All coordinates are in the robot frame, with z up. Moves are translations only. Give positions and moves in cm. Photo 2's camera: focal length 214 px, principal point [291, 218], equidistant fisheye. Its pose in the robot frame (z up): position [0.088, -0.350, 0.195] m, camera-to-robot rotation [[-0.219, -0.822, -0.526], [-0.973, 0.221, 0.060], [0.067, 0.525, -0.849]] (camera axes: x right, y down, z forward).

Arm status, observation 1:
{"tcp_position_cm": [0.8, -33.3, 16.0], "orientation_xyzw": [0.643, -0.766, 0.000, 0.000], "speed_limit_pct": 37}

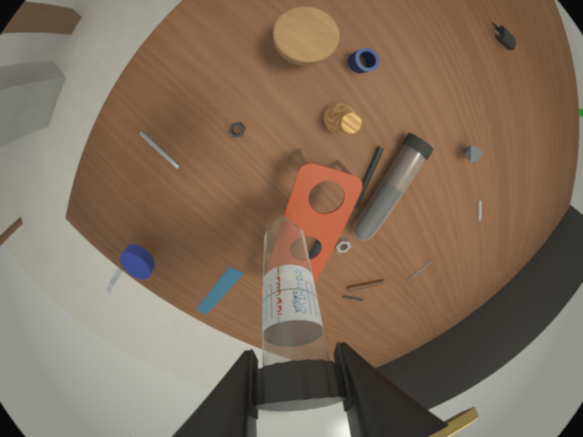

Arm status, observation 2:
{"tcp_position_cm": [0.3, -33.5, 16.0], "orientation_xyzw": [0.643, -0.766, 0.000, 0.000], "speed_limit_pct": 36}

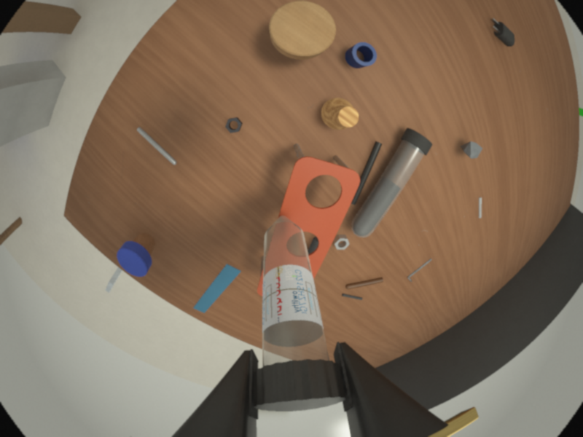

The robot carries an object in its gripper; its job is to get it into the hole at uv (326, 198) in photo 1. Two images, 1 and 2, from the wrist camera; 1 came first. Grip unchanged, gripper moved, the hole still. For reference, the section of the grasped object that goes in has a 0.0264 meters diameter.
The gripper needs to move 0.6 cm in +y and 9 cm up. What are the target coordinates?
[0.3, -32.9, 25.0]
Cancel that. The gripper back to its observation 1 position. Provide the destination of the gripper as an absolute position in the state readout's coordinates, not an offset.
[0.8, -33.3, 16.0]
